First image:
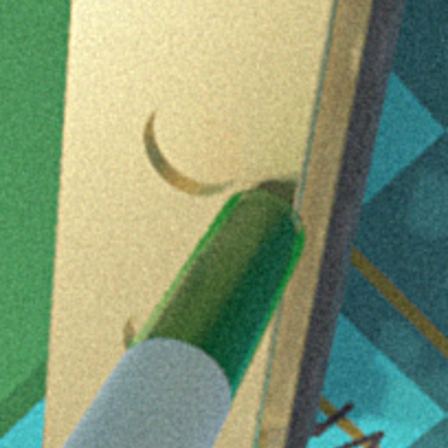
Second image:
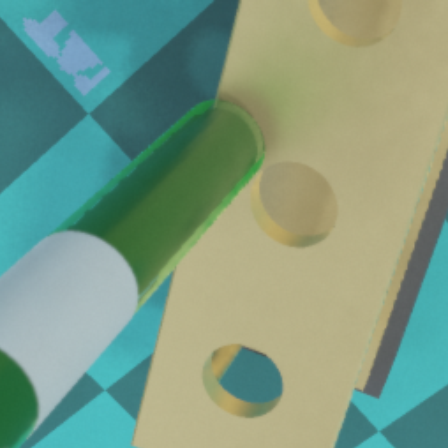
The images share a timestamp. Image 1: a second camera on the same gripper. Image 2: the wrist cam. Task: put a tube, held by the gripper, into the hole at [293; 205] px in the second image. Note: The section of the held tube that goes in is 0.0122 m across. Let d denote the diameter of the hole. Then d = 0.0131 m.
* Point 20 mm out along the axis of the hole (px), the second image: (258, 253)
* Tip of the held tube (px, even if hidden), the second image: (225, 140)
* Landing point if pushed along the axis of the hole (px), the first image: (268, 221)
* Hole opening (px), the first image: (192, 149)

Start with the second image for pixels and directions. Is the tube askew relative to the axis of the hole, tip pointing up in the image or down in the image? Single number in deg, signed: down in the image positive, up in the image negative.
-1
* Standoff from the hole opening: 3.1 mm
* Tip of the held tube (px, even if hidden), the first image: (263, 229)

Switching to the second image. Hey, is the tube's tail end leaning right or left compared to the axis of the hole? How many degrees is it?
Left, 2 degrees
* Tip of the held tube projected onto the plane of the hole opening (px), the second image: (231, 134)

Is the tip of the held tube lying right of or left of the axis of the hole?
Left

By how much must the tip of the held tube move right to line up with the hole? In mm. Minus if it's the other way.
8.0

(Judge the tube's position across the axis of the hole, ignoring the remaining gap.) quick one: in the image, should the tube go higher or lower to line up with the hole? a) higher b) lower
b

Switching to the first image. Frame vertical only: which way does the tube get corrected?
Toward the top

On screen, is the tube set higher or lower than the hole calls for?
lower
